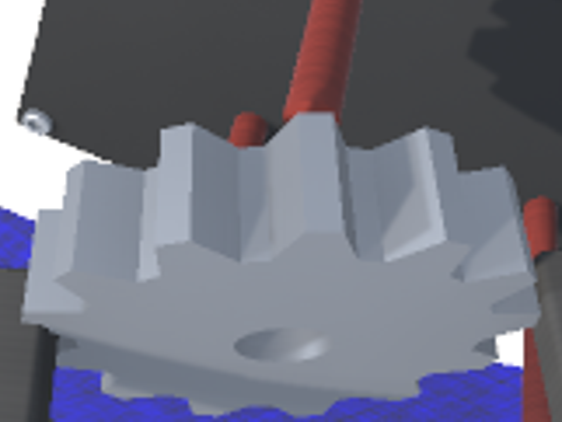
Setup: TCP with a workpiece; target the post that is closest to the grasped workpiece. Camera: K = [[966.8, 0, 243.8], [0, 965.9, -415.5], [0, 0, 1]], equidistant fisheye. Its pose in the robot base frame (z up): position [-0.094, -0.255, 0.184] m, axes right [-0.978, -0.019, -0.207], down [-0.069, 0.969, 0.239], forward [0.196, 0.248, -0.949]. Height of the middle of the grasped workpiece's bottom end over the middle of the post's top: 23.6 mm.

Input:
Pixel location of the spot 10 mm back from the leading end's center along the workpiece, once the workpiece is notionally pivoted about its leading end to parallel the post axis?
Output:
(260,319)
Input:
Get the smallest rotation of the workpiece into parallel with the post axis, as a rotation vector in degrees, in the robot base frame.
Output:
[9, 13, 0]
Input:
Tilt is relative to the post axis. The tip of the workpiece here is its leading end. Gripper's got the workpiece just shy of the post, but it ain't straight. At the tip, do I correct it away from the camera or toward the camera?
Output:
Away
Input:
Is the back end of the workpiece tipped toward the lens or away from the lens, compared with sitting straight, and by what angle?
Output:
Away from the lens, 7°
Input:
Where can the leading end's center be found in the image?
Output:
(279,245)
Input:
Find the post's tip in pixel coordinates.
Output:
(311,120)
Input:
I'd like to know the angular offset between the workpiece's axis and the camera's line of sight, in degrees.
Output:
62
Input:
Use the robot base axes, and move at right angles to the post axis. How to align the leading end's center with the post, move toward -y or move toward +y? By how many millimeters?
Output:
4 mm +y
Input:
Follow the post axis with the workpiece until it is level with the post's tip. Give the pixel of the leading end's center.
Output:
(314,98)
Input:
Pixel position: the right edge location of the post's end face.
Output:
(339,125)
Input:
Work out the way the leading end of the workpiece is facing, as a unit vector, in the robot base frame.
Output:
[0.22, -0.15, -0.96]
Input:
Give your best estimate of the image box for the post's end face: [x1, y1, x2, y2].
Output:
[283, 100, 339, 138]
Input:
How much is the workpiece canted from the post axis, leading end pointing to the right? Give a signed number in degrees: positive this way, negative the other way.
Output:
-14
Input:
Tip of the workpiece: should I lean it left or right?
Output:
Right.
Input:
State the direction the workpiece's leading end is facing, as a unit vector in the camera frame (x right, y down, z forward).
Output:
[-0.01, -0.39, 0.92]
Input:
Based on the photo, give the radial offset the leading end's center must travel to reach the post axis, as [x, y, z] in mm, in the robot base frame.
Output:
[0.1, 3.9, 0.0]
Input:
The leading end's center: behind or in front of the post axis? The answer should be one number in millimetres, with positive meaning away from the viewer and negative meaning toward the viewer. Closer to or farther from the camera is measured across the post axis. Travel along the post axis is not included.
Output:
-4
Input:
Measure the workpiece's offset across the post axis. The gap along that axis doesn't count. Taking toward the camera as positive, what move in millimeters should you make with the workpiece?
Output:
-4 mm
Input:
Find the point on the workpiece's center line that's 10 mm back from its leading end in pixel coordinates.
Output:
(283,327)
